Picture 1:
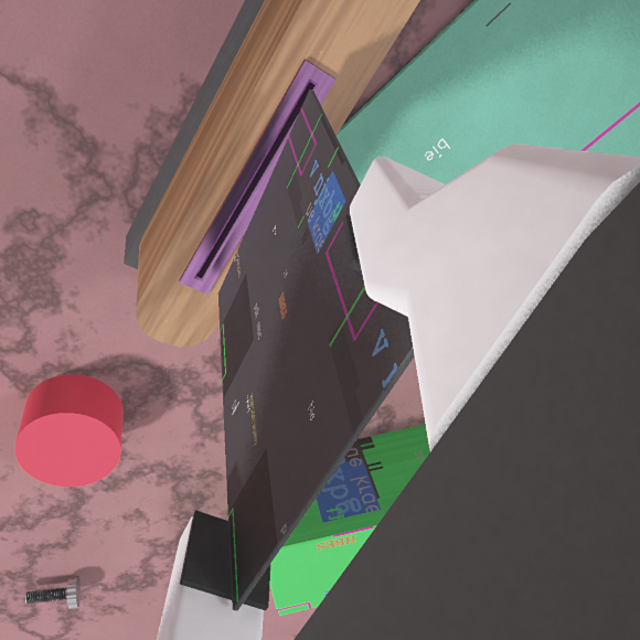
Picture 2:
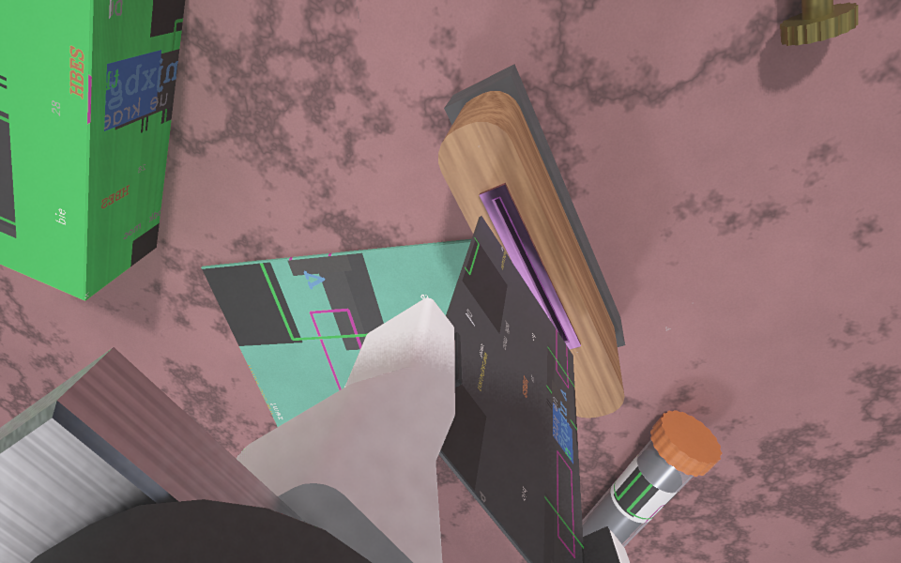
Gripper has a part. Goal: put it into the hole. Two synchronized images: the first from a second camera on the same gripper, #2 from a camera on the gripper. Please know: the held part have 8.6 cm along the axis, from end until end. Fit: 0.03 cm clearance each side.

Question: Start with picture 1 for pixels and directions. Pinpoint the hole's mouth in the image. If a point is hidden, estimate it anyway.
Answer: (251, 188)
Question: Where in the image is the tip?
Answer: (261, 201)
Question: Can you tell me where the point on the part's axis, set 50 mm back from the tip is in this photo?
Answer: (284, 326)
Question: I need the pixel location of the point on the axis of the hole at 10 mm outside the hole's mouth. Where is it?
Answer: (257, 205)
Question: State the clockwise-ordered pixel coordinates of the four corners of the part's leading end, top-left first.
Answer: (306, 95), (310, 96), (223, 289), (220, 288)
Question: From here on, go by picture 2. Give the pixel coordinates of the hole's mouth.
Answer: (533, 275)
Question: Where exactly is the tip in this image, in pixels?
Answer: (528, 289)
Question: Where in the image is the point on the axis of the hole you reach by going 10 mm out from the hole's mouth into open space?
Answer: (532, 292)
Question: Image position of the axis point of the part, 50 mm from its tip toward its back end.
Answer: (519, 395)
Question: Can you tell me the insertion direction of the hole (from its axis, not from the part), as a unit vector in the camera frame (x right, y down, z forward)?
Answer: [0.17, -0.53, 0.83]
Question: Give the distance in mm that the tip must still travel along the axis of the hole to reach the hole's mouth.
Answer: 7 mm
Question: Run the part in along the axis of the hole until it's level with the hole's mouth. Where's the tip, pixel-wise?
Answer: (529, 277)
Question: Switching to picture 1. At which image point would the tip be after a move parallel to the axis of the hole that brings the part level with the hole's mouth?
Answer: (257, 190)
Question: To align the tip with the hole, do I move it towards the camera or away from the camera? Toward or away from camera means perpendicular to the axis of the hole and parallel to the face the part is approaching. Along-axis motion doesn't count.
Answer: Towards
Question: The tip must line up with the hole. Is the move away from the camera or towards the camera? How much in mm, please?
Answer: Towards, 1 mm
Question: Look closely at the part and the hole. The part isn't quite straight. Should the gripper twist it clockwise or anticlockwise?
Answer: clockwise
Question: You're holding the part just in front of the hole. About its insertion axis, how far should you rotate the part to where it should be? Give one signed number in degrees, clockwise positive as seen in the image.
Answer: +8°
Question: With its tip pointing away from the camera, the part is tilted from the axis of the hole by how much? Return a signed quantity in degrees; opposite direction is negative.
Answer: -1
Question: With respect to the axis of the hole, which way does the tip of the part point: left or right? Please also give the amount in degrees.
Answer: Right, 4 degrees
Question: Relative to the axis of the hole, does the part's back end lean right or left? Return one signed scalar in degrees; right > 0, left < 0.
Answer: -4
